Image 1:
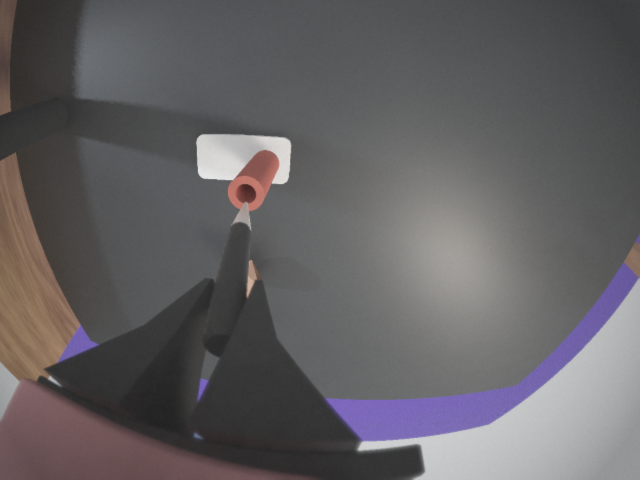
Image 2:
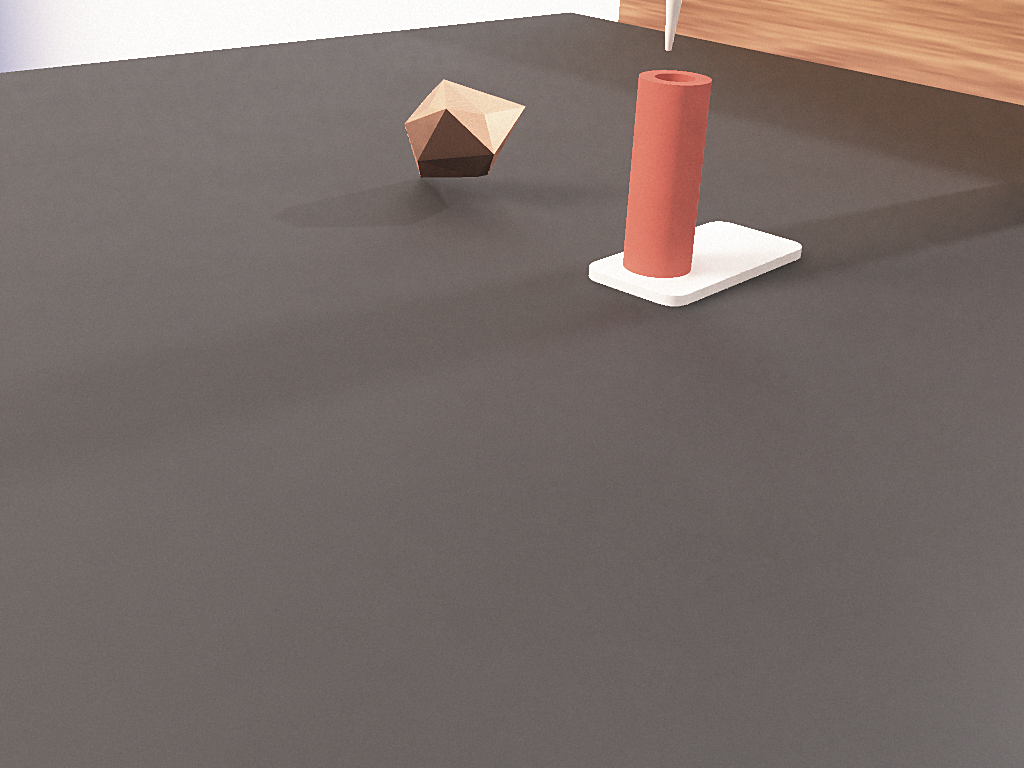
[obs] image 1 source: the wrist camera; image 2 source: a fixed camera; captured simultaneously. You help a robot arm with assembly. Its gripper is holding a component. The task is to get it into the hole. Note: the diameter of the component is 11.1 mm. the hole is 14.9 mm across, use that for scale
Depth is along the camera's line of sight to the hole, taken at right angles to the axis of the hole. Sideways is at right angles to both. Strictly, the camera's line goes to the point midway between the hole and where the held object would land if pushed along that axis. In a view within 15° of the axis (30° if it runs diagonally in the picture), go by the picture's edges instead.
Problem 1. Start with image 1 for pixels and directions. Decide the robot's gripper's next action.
Swing the component's rear end 5° to the left and 14° further from the camera, pivoting on its tip. Move the component 0.35 cm to the left. Then guide it straight in.
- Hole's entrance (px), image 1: (245, 193)
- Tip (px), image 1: (246, 203)
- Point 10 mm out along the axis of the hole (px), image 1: (242, 200)
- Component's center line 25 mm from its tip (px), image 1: (243, 215)
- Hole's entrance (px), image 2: (675, 77)
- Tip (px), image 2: (668, 49)
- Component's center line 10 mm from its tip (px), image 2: (671, 22)
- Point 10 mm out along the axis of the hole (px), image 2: (678, 49)
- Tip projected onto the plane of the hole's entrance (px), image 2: (665, 77)
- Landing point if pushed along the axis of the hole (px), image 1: (249, 197)
